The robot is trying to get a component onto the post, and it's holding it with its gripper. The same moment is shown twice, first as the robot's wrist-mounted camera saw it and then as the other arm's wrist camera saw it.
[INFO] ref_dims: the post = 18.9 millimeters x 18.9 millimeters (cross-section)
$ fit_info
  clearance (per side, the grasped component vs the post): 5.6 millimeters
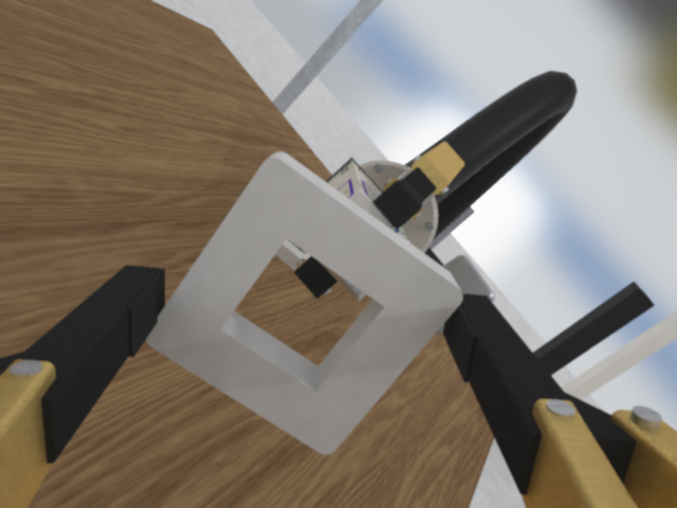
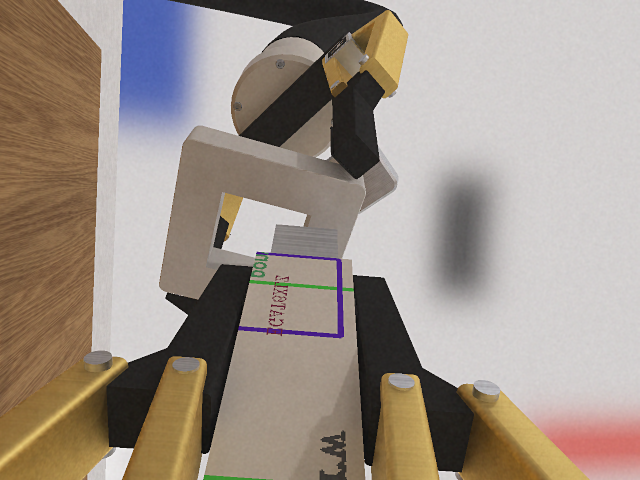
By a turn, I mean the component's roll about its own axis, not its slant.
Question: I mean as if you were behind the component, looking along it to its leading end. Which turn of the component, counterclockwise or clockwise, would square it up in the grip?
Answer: Counterclockwise
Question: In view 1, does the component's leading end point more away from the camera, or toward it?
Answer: Away
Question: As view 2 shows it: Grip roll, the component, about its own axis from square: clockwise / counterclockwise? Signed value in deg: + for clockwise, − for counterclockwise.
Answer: -31
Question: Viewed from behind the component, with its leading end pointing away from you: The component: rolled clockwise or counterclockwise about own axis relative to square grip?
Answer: Clockwise
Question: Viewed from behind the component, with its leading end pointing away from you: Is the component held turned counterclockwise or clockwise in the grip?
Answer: Clockwise
